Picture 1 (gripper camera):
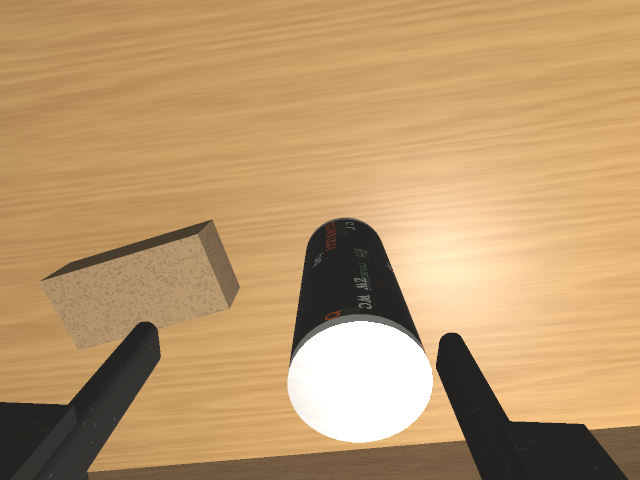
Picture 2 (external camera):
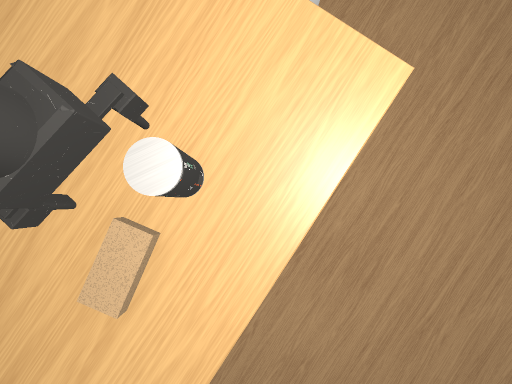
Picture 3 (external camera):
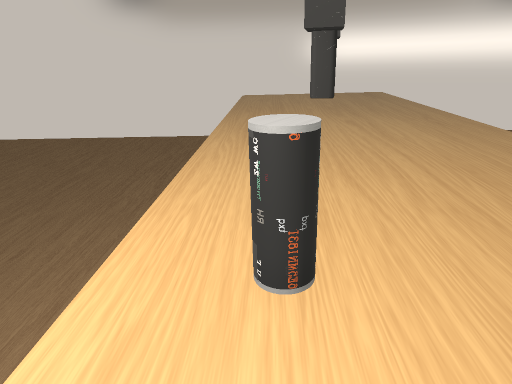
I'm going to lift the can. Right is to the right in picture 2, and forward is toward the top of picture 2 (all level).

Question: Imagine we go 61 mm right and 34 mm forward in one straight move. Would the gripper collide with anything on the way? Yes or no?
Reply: No
